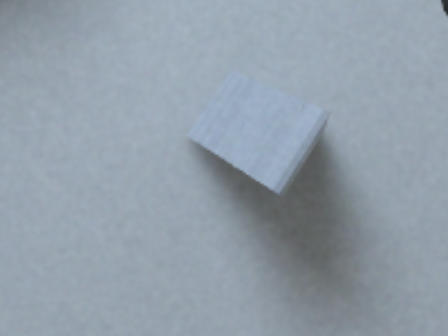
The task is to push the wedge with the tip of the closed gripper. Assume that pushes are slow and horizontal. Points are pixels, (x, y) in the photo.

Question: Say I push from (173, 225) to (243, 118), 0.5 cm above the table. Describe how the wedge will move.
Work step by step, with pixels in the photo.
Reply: In the photo, it goes mostly up.
The center of mass is at (268, 137).
The push's line passes left of the center of mass.
Pushing up, left of the center of mass, turns it clockwise.
Answer: It slides, and turns clockwise by about 55° (seen from above).
